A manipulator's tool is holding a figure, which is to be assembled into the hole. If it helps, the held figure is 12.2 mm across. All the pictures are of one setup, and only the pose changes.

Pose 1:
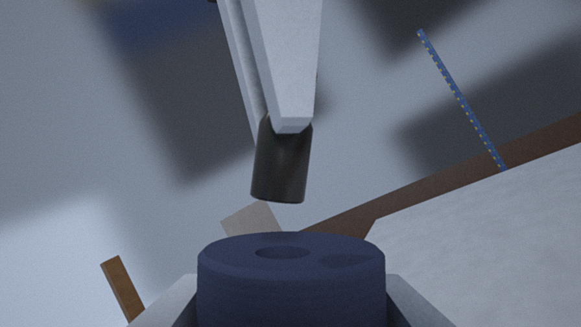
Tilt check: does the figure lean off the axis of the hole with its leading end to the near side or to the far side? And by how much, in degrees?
4 degrees to the far side
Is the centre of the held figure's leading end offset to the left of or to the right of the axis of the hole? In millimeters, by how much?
1.3 mm left
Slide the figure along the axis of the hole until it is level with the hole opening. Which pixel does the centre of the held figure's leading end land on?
(276, 254)

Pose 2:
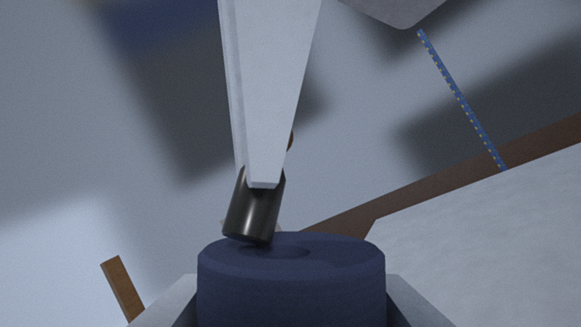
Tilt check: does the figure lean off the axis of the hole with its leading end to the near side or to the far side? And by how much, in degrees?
17 degrees to the near side
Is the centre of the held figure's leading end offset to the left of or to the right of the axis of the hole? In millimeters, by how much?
8.4 mm left
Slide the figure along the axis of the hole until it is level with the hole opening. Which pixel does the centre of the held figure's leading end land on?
(245, 250)

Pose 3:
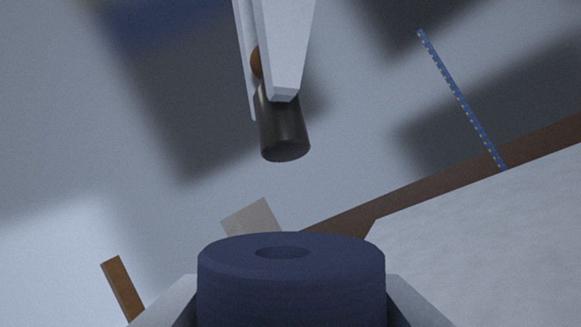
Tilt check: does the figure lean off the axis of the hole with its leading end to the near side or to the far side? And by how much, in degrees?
17 degrees to the near side
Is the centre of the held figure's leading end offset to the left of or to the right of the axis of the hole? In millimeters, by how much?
0.8 mm right
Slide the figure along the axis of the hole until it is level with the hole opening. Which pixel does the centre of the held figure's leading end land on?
(286, 249)

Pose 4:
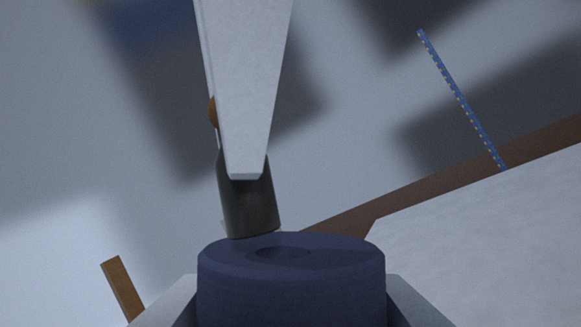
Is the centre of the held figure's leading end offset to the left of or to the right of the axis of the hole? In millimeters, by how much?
6.3 mm left
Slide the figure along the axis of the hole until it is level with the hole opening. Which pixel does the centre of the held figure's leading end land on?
(254, 253)

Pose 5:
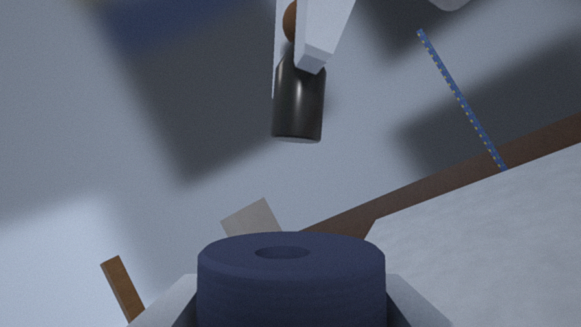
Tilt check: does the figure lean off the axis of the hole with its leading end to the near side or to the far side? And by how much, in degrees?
4 degrees to the far side
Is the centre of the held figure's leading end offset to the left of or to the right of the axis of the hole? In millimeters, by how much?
2.9 mm right
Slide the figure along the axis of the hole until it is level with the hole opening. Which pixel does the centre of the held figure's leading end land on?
(295, 251)

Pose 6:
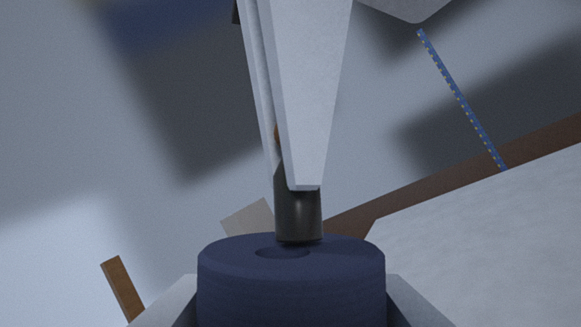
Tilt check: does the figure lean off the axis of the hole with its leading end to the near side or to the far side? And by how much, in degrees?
6 degrees to the near side
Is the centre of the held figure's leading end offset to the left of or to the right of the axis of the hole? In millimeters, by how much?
4.0 mm right
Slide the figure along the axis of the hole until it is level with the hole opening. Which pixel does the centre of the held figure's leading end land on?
(299, 245)
